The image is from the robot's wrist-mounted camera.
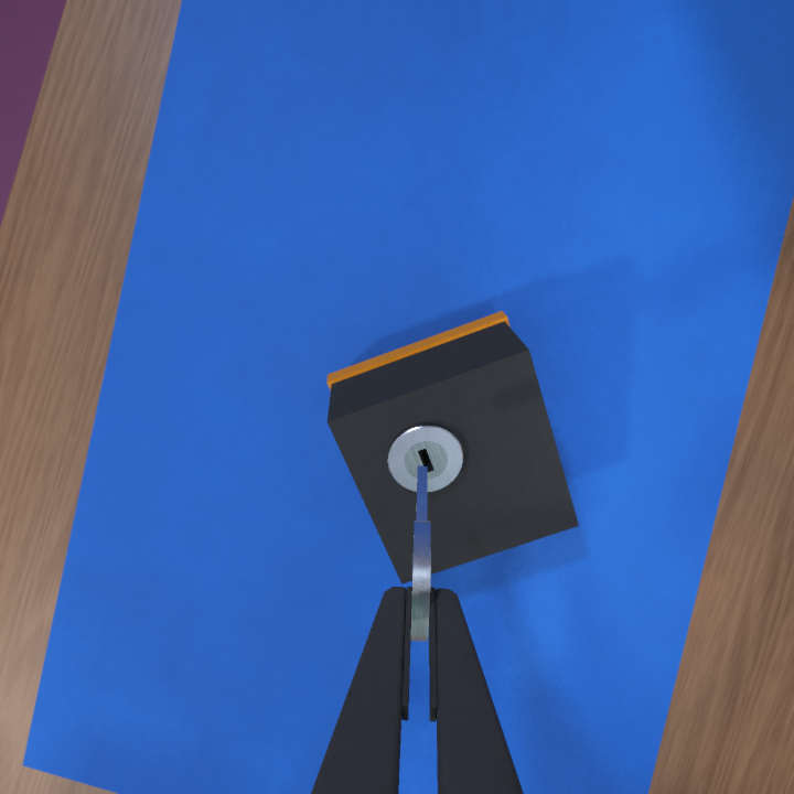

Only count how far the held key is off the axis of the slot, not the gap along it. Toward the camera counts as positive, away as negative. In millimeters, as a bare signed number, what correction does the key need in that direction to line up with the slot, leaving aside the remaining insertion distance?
-12

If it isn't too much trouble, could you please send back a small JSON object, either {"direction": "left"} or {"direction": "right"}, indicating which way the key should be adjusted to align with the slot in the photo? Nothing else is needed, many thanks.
{"direction": "right"}

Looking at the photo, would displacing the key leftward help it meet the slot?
No

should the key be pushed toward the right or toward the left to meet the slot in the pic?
toward the right

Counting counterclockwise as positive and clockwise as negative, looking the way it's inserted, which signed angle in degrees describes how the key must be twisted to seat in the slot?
21°

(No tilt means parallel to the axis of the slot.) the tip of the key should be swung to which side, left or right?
left

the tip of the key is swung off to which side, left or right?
right
